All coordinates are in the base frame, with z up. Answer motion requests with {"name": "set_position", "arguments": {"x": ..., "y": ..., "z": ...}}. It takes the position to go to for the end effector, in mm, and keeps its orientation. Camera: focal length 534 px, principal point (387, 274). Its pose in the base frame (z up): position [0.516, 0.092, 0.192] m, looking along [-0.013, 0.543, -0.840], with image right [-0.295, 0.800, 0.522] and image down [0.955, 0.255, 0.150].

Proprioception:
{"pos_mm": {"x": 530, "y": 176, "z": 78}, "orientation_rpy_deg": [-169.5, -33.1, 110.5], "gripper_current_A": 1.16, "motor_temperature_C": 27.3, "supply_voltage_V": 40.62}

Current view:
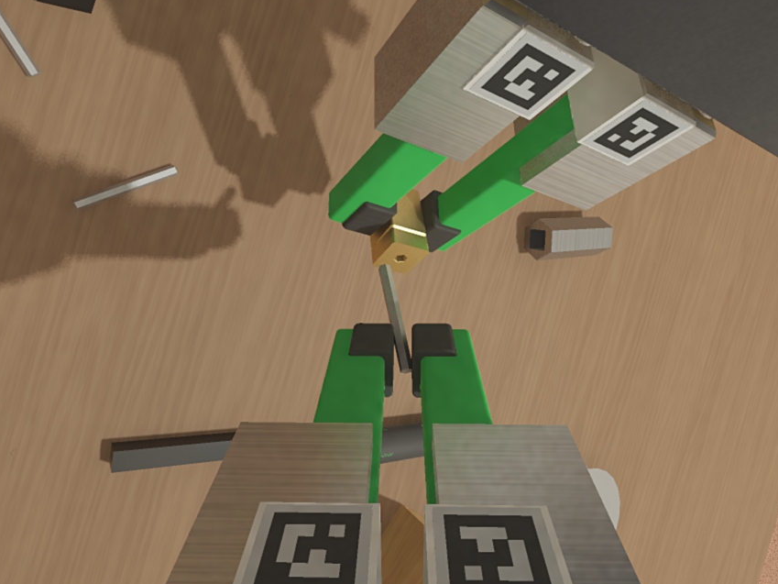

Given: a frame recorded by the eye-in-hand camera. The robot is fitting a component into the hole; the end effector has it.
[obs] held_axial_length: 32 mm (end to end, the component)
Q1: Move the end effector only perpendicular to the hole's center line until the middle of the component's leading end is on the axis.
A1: {"name": "set_position", "arguments": {"x": 530, "y": 182, "z": 78}}
